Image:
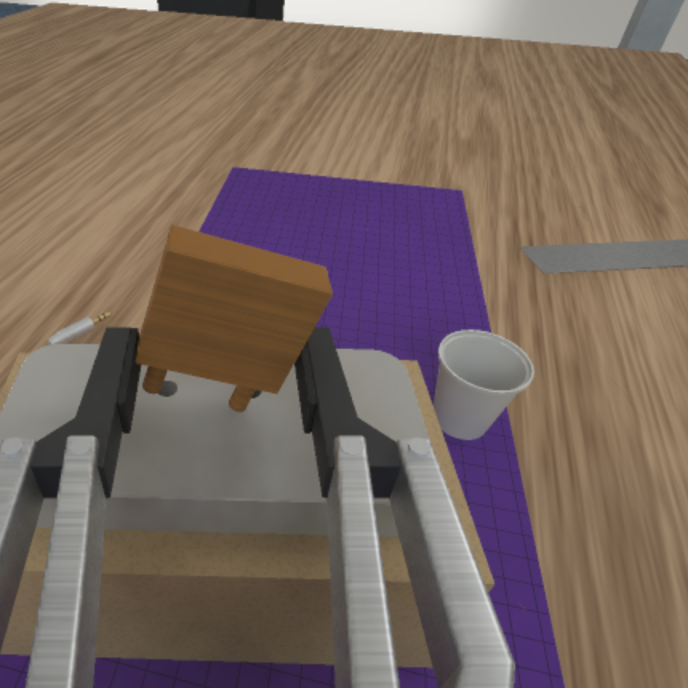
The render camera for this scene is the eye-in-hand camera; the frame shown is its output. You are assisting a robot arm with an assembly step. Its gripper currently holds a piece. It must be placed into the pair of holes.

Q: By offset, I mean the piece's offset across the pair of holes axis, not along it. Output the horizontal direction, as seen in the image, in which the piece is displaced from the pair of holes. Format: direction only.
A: left
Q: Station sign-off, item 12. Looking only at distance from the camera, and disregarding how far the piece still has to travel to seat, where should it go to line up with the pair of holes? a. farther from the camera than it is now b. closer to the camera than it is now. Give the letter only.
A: a
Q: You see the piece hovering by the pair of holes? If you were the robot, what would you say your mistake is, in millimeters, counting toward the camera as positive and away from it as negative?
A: +8 mm
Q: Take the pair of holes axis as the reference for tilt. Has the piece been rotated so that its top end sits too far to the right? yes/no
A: yes
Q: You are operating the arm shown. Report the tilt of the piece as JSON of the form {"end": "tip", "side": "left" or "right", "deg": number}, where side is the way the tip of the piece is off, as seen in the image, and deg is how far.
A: {"end": "tip", "side": "left", "deg": 18}
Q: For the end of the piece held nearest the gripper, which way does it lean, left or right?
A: right
